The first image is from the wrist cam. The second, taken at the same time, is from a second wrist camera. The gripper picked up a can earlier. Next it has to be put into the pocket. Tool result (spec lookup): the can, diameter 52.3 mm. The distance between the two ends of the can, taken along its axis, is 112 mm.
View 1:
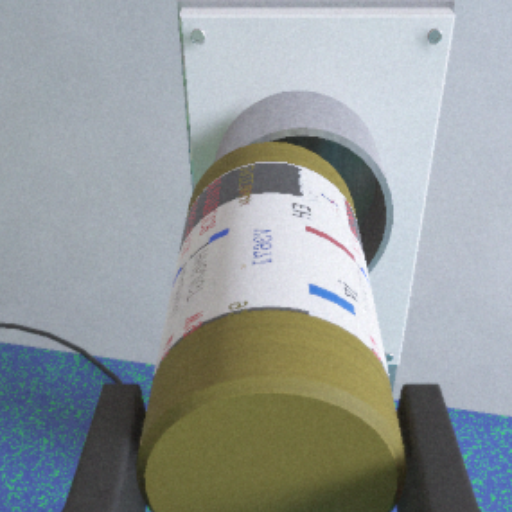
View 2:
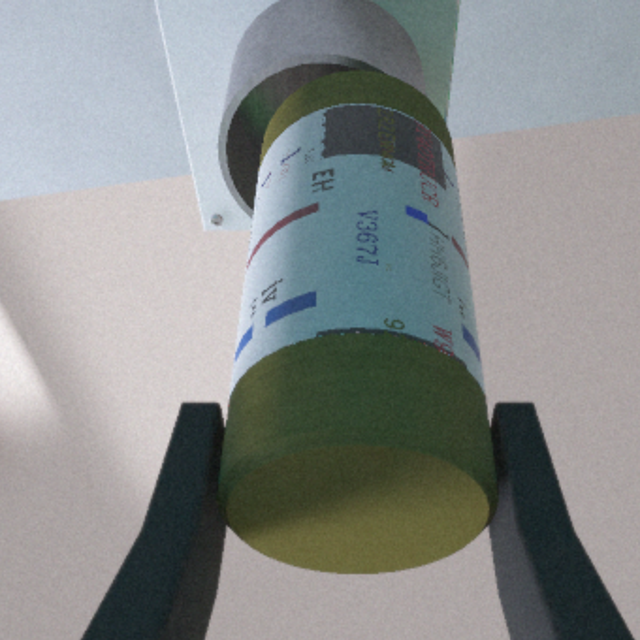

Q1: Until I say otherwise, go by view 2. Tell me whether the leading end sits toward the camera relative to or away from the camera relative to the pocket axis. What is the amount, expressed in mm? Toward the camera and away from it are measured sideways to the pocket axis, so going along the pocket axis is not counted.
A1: 0 mm
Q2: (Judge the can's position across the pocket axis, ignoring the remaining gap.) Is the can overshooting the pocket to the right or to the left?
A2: right
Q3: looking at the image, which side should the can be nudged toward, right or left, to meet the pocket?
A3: left
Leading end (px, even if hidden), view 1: (271, 224)
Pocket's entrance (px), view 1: (299, 224)
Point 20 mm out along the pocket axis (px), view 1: (301, 255)
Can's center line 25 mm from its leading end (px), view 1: (271, 264)
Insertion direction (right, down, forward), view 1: [0.00, -0.68, 0.73]
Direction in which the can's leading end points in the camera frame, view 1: [0.00, -0.68, 0.73]
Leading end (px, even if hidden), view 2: (357, 162)
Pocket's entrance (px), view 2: (325, 162)
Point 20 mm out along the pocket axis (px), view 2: (323, 208)
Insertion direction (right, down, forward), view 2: [0.00, -0.82, 0.57]
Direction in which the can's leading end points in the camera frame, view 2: [0.00, -0.82, 0.57]
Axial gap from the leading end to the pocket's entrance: 0 mm
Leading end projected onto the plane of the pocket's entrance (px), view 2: (357, 162)
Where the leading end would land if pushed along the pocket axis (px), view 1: (271, 224)
